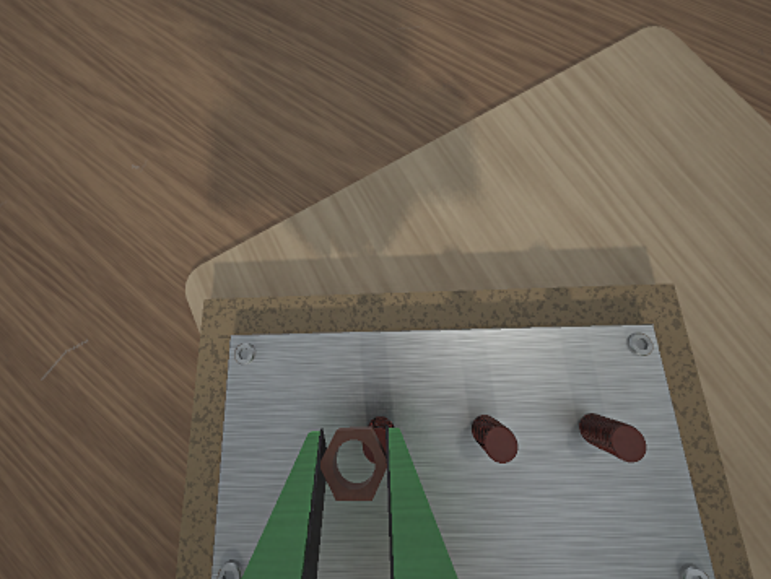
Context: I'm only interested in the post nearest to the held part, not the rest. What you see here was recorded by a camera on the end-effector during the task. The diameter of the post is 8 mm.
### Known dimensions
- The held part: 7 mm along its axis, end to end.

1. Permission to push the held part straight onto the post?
Not yet. Swing the held part's rear end 5 degrees toward the bottom of the picture, pivoting on its leading end. Move the held part 4.7 mm to the right and 1.7 mm toward the top of the picture. Then push it straight on.
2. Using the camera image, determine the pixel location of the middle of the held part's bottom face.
(356, 459)
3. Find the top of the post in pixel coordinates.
(378, 445)
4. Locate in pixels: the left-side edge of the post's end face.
(362, 445)
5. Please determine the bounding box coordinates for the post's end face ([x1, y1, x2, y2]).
[362, 427, 394, 464]
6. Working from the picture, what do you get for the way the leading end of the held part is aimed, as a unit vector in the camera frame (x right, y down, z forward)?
[0.08, 0.41, 0.91]
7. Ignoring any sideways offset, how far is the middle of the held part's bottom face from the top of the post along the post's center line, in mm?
Unclear when looking along the axis: roughly 0 to 13 mm. A look from the side would help.
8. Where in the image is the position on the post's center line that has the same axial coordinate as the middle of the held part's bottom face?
(377, 451)
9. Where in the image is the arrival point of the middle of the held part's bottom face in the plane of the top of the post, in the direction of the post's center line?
(358, 453)
